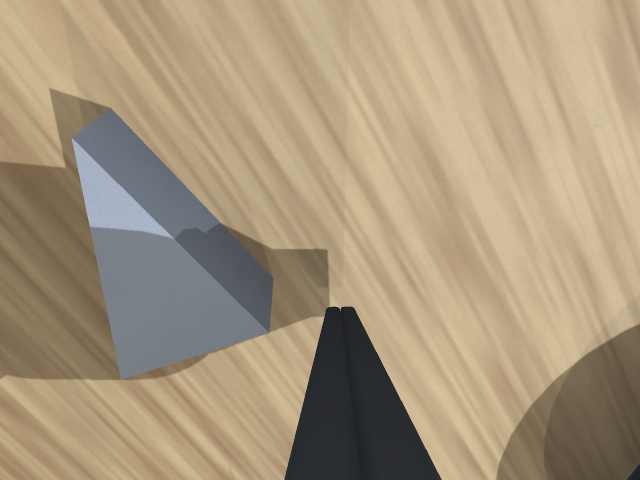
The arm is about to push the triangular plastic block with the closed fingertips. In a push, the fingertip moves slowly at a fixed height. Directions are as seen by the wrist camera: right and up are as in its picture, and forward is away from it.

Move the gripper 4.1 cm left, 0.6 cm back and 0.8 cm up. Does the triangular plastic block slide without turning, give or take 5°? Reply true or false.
false
